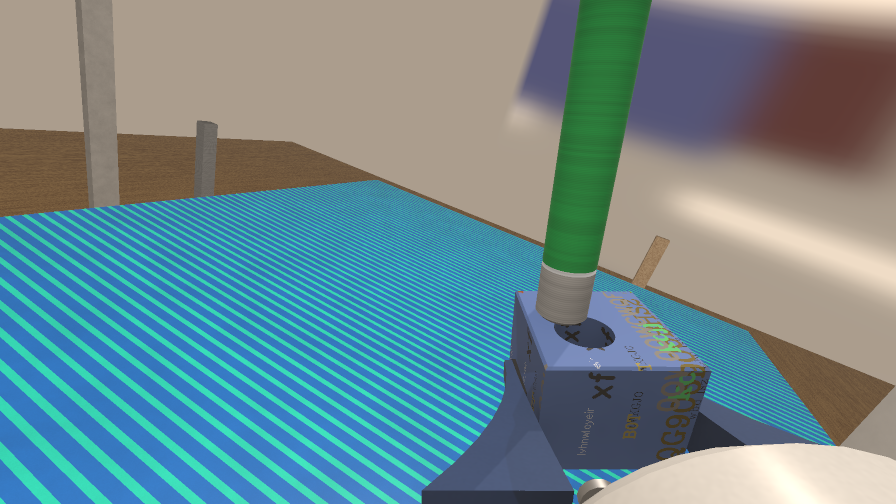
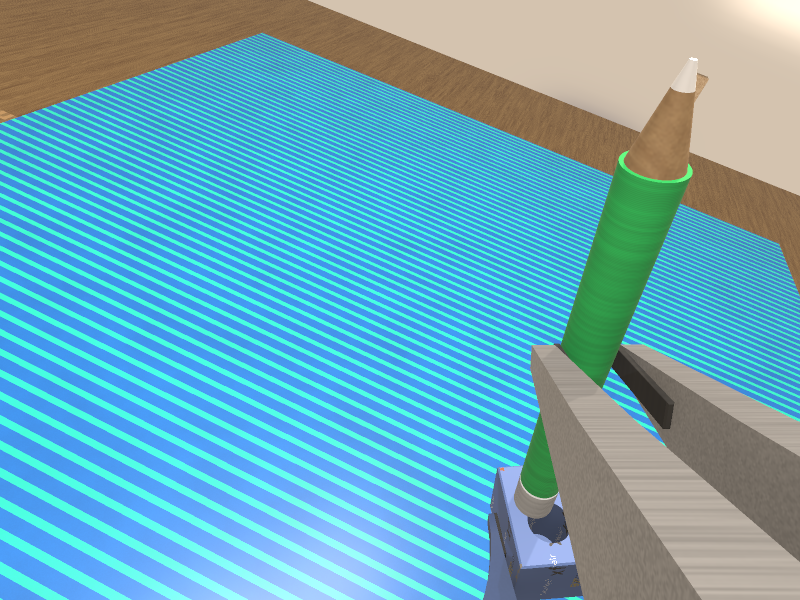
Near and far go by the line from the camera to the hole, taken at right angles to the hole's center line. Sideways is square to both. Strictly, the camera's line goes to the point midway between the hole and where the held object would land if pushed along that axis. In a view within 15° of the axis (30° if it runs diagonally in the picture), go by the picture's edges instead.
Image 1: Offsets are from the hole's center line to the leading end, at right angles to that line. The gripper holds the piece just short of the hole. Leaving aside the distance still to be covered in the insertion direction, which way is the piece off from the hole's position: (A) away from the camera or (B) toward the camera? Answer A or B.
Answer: A

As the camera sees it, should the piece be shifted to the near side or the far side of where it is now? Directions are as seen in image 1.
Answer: the near side

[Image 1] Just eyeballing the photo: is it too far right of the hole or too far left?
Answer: It's too far left.

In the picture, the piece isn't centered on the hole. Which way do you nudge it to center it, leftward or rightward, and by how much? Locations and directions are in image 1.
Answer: Rightward, 6 mm

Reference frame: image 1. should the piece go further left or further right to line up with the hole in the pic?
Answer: further right

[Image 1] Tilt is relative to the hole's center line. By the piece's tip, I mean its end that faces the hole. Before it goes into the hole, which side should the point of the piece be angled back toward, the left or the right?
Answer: It should be angled back toward the right.
